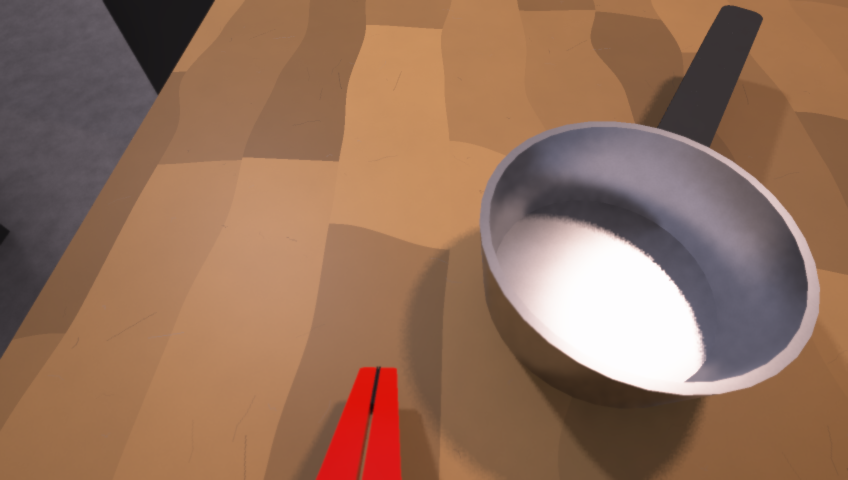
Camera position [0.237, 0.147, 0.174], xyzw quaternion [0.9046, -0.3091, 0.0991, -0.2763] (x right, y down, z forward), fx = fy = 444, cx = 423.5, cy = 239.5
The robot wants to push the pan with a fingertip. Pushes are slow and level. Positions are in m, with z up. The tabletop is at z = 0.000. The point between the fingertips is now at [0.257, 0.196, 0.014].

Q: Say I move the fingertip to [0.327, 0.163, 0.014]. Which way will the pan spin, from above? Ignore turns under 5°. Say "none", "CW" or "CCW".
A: CCW

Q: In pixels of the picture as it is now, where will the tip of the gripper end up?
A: [580, 328]

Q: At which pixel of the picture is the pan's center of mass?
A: [623, 248]
